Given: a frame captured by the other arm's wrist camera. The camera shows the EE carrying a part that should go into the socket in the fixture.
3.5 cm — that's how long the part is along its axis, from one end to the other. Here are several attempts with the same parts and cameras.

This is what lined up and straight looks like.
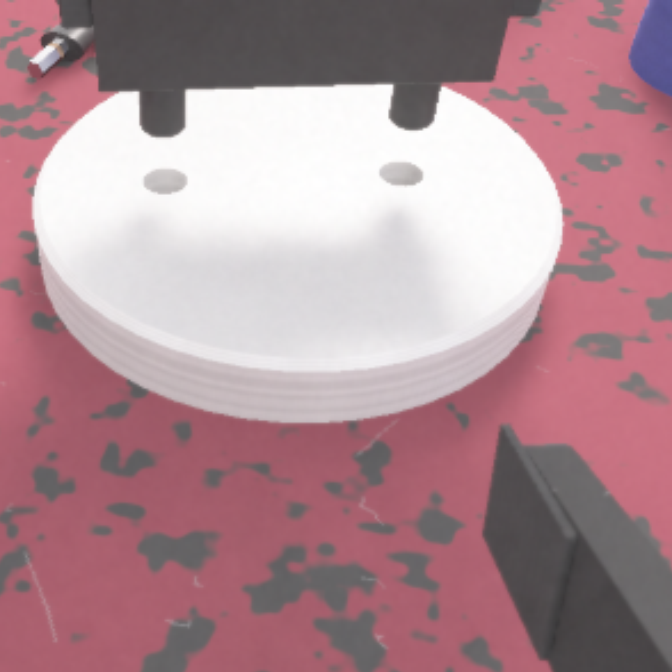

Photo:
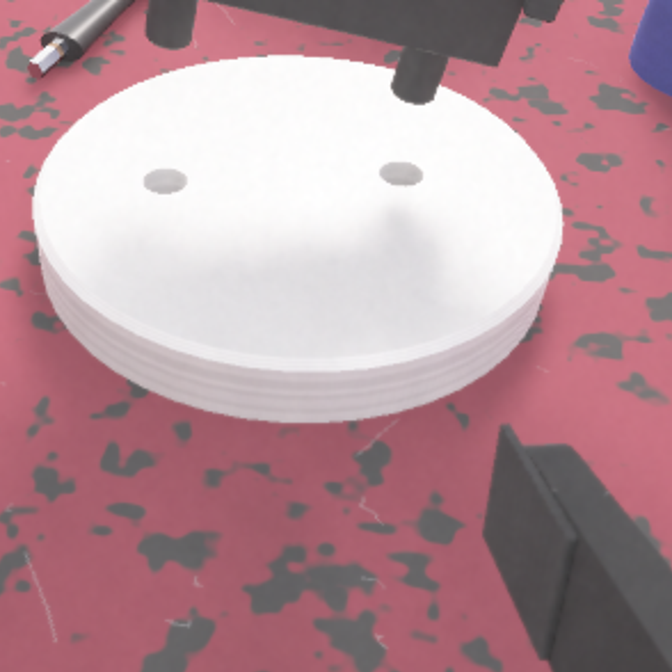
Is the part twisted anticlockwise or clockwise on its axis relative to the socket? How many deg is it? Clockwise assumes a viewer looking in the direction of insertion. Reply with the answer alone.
clockwise, 7 degrees
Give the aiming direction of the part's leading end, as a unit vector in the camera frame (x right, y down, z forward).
[-0.18, 0.60, 0.78]

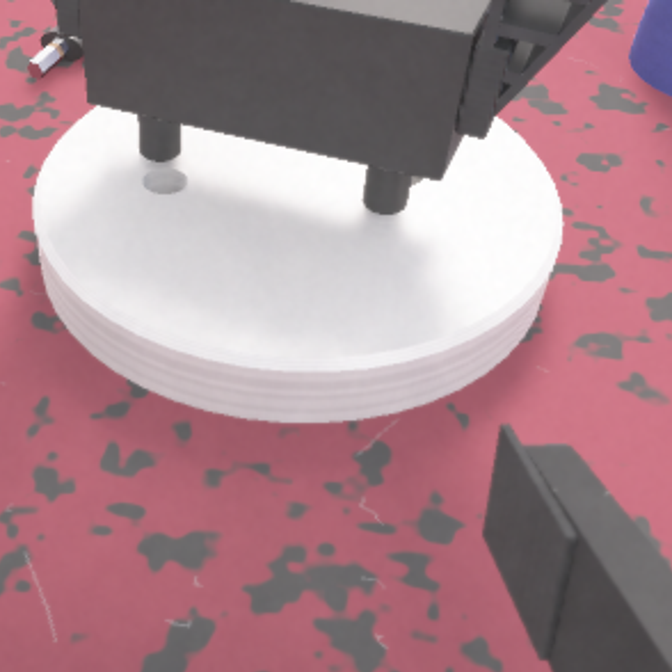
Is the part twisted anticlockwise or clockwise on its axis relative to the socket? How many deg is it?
clockwise, 26 degrees
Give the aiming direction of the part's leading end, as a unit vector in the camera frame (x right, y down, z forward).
[-0.01, 0.63, 0.78]

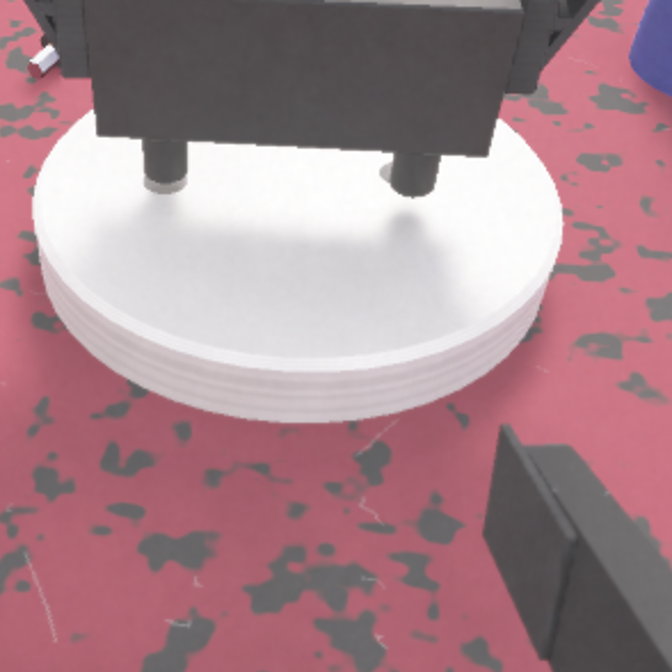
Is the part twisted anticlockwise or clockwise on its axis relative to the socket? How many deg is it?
clockwise, 9 degrees
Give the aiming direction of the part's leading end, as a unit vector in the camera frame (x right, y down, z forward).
[0.01, 0.60, 0.80]

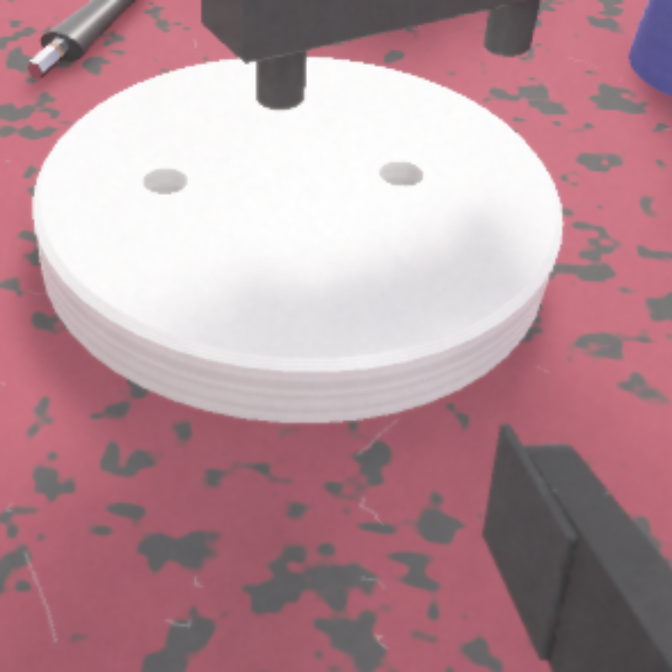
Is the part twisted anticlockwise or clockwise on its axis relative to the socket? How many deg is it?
anticlockwise, 20 degrees
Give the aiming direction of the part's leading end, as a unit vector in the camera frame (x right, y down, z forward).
[0.04, 0.65, 0.76]
